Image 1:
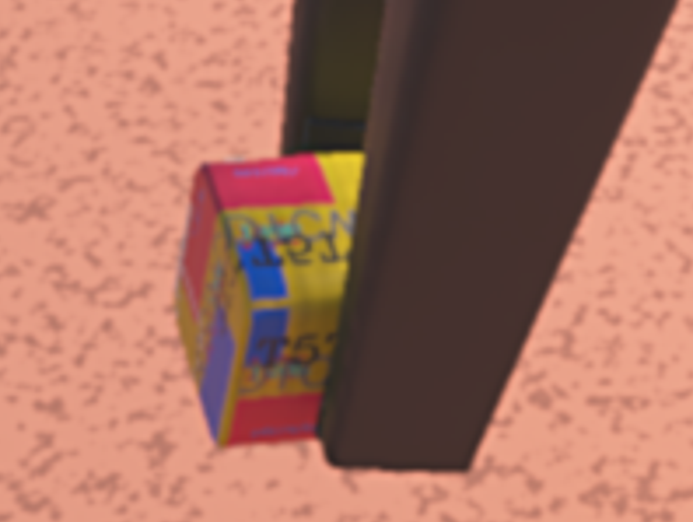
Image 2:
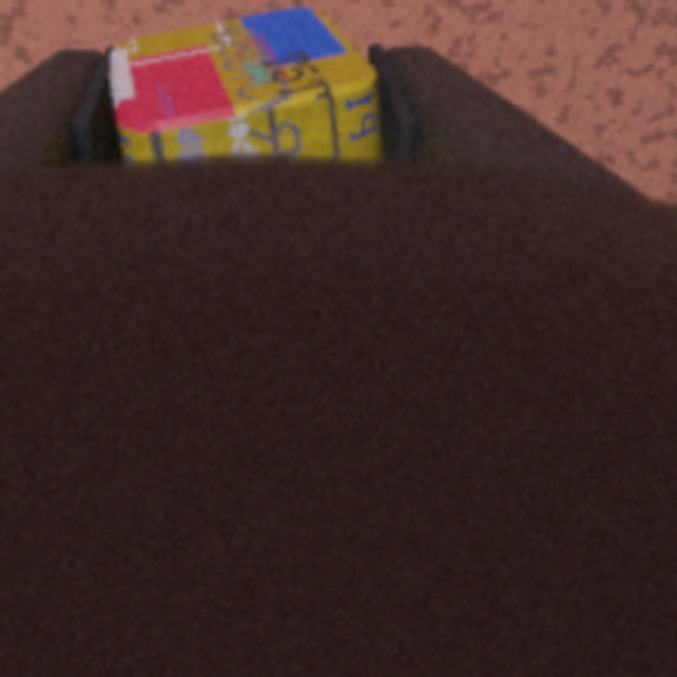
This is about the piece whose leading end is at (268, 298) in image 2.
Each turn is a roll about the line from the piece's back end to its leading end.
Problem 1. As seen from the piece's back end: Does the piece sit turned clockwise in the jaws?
no
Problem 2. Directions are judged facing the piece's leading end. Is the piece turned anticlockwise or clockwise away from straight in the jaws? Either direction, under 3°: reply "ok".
clockwise
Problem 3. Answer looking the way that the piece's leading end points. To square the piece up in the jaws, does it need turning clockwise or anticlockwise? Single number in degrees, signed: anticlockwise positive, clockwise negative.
-10
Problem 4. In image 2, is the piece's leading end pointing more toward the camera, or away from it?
away
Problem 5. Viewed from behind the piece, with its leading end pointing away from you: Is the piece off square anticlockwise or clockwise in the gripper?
anticlockwise
